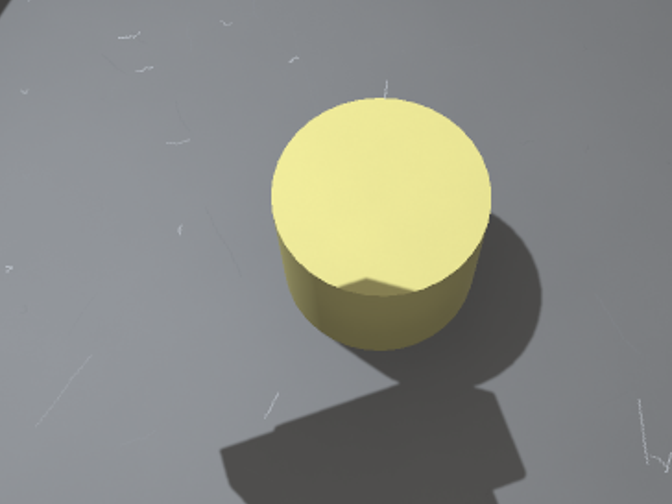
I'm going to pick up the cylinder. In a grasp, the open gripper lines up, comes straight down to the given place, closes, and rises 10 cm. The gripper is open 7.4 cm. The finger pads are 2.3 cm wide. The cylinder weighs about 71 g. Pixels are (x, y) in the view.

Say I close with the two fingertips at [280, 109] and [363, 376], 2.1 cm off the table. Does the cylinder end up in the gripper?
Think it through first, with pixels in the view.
Way in: clear.
The fingers overlap it by 1.9 cm from their tips.
Width at the pads: 4.8 cm
Once gripped, the pads press on it about 10° from head-on.
Weight: about 71 g
Center of mass: [380, 227], 1.5 cm horizontally from the middle of where it's gripped
The pads can hold that.
Answer: Yes.
